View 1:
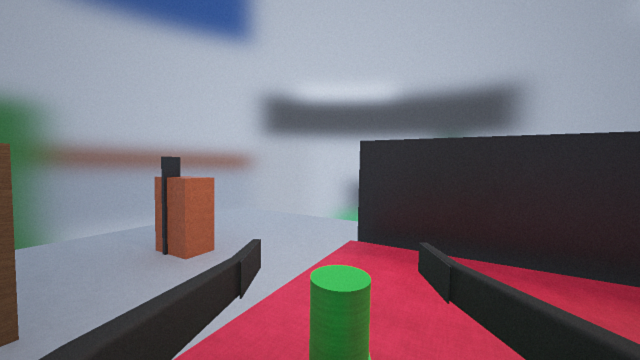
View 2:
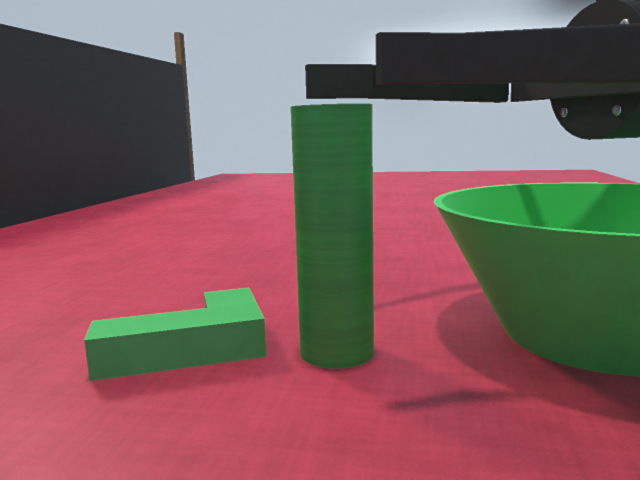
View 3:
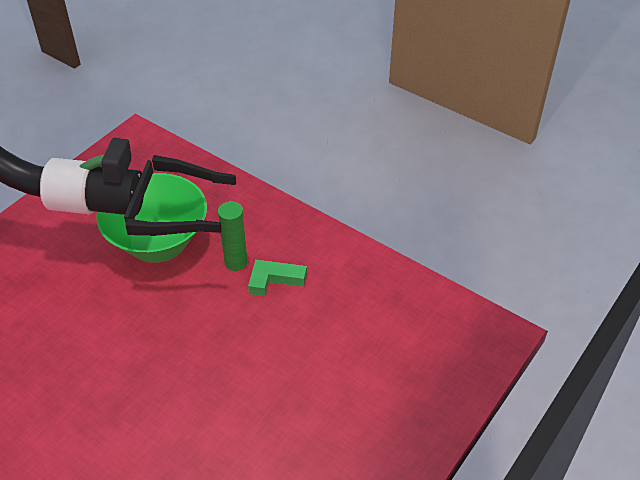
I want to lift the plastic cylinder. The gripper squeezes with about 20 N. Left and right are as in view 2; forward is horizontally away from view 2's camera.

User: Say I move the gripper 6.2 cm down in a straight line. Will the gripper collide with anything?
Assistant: Yes.
